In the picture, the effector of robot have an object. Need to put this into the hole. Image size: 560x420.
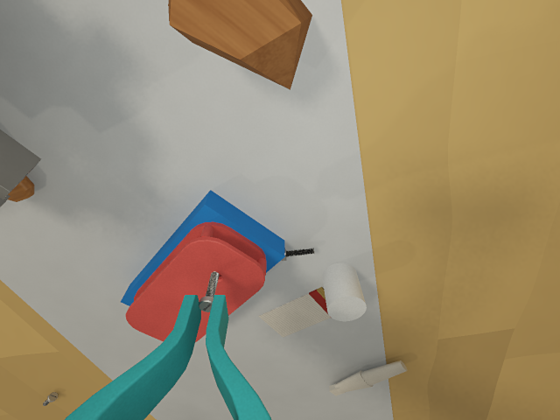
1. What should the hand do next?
Shift the object 2 mm right and 5 mm away from the camera. Then push it straight in.
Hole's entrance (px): (217, 277)
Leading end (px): (215, 274)
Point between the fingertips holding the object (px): (208, 303)
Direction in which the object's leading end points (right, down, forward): [0.00, -0.55, 0.83]
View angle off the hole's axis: 48°
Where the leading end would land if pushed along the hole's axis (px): (216, 270)
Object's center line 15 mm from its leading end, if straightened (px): (209, 299)
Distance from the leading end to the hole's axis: 5 mm
